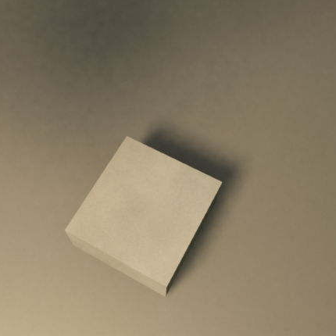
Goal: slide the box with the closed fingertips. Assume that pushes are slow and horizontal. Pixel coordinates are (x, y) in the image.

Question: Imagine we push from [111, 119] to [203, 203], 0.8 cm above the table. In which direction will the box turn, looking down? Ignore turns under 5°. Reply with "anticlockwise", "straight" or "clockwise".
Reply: clockwise
